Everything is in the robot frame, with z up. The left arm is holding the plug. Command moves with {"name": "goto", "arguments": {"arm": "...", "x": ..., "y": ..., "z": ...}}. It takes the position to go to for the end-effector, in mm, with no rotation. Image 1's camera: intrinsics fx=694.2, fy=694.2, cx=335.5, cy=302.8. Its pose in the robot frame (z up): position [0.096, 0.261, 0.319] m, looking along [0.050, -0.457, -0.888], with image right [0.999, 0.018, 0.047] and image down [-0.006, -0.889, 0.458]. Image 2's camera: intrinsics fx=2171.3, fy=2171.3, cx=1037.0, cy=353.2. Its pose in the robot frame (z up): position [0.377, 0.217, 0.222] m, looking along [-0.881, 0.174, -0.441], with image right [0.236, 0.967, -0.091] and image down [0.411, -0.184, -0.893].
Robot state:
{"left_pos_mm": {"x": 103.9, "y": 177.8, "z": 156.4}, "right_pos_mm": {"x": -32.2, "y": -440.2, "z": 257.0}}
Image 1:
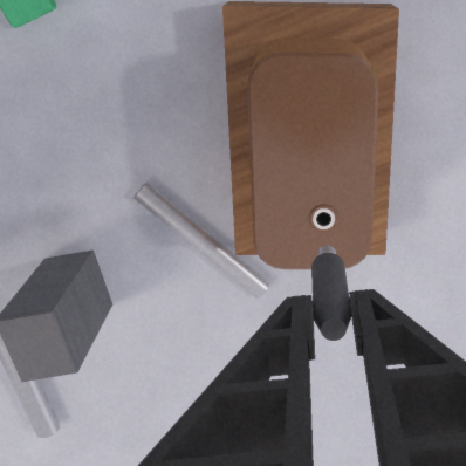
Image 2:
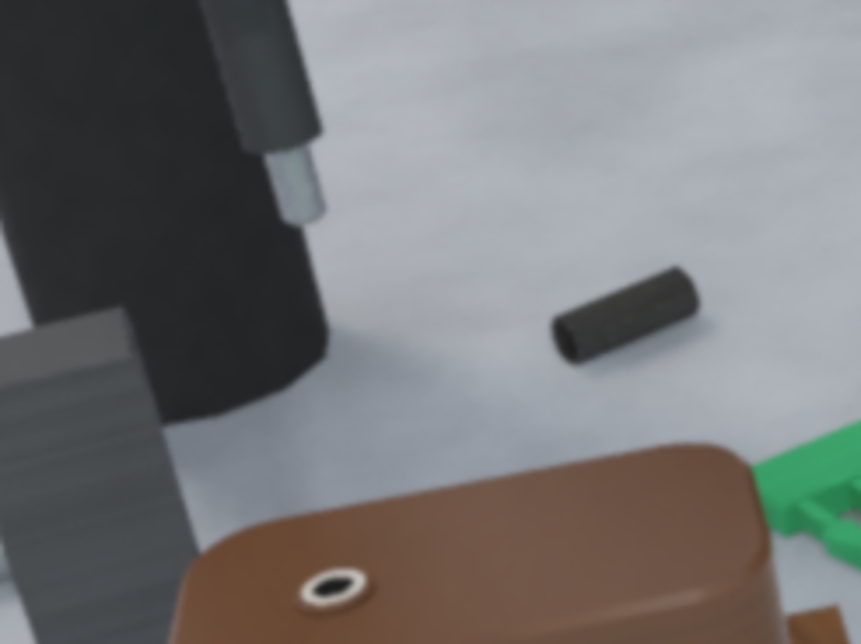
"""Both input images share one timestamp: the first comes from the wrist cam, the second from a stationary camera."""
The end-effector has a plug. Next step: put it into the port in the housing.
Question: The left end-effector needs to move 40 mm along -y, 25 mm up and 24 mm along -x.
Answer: {"name": "goto", "arguments": {"arm": "left", "x": 79.9, "y": 137.8, "z": 181.4}}

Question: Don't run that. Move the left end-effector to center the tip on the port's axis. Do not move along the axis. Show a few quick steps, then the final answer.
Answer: Now at {"x": 103.9, "y": 177.8, "z": 156.4}
Move by {"x": 0.9, "y": -8.8, "z": 0.0}
x: 103.9 + 0.9 = 104.8
y: 177.8 - 8.8 = 169.0
z: 156.4 + 0.0 = 156.4
=> {"name": "goto", "arguments": {"arm": "left", "x": 104.8, "y": 169.0, "z": 156.4}}
